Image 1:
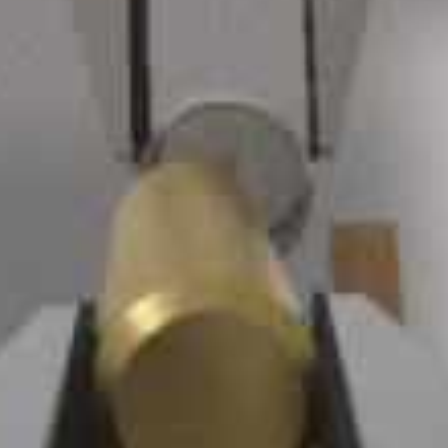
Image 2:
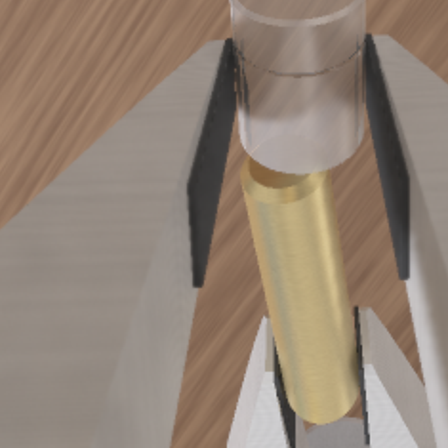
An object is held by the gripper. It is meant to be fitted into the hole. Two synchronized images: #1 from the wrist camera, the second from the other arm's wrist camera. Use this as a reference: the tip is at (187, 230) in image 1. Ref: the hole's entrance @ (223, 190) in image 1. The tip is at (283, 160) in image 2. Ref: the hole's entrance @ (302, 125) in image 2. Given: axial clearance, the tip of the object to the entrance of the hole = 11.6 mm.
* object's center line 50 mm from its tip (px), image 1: (200, 332)
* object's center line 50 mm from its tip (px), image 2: (312, 324)
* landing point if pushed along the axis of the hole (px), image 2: (281, 115)
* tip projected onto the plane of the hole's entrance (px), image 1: (193, 214)

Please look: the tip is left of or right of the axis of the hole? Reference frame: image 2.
left

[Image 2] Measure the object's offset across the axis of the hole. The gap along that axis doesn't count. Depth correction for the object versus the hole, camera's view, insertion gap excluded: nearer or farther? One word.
nearer

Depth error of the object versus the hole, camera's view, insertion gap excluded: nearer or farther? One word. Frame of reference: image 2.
farther

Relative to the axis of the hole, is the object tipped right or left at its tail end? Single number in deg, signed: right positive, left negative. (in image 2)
6

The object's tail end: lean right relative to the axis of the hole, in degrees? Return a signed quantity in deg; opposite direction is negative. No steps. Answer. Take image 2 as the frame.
6

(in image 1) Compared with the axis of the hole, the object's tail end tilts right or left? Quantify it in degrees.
right, 6°
